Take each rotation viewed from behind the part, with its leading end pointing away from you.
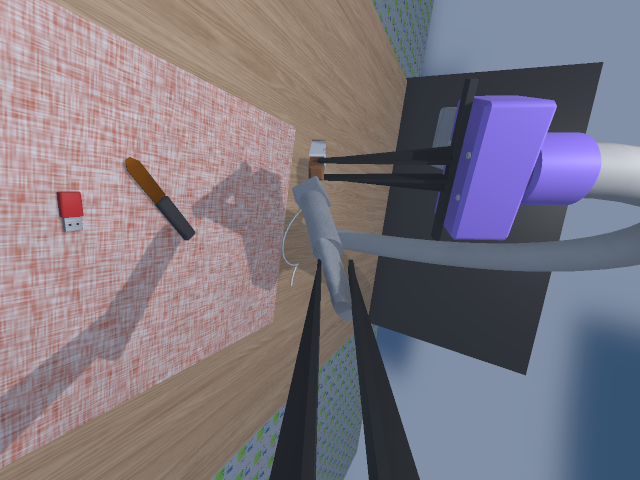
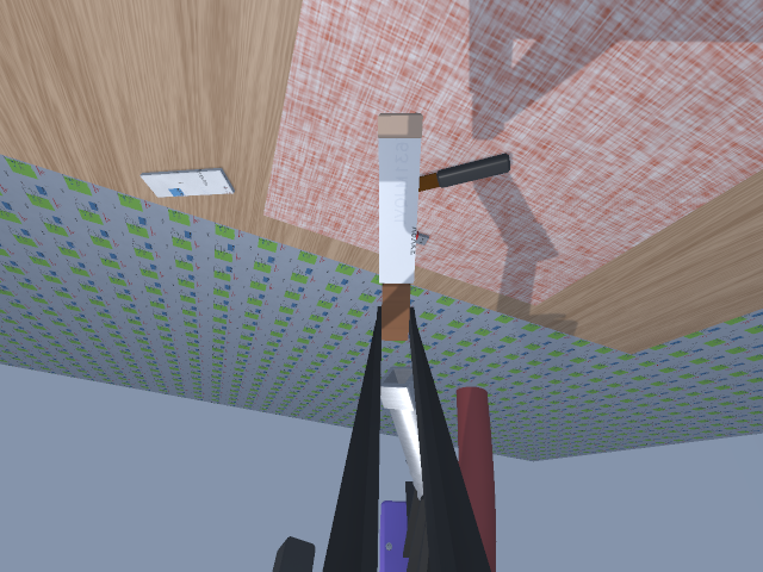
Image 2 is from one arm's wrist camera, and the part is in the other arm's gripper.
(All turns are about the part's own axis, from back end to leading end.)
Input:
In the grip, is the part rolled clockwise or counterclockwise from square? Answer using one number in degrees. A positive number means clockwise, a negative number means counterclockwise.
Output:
-23.9

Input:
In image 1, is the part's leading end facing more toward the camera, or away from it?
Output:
Away
